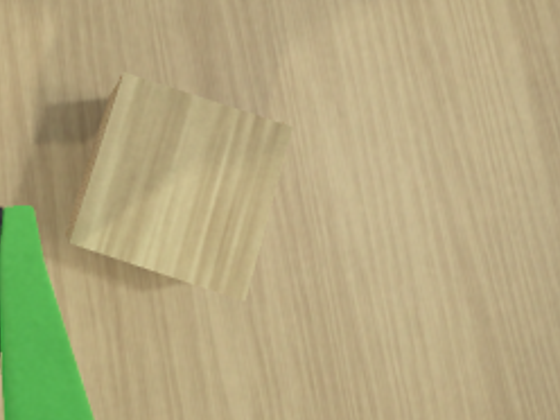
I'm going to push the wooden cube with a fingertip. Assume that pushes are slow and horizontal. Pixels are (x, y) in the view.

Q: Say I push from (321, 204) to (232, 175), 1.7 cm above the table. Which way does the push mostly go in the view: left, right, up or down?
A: left

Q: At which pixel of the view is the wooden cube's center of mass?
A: (167, 185)

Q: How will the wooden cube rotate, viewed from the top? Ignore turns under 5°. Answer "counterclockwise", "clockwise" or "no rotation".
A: counterclockwise
